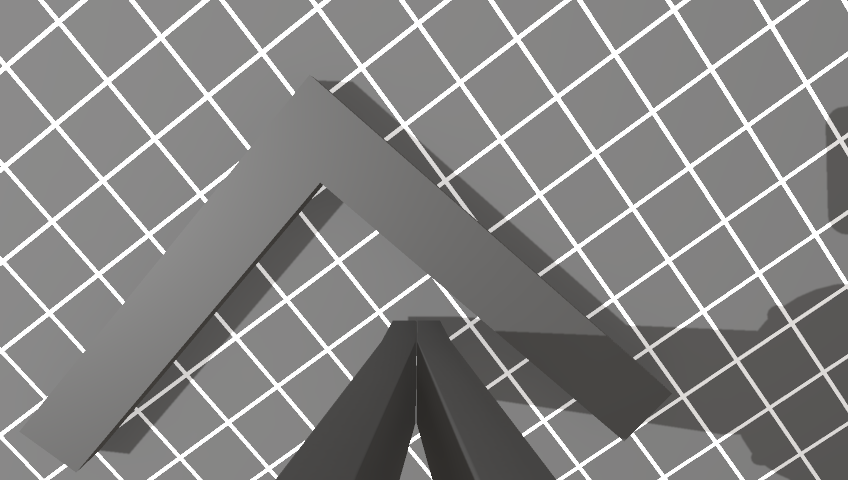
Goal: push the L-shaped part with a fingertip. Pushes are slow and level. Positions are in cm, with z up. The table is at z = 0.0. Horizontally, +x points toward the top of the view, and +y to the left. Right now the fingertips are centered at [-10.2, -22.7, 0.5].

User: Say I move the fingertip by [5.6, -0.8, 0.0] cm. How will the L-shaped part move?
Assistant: It slides, and turns counterclockwise by about 25° (seen from above).

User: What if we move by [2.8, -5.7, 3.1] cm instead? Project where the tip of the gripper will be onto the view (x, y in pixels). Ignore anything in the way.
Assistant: [689, 288]
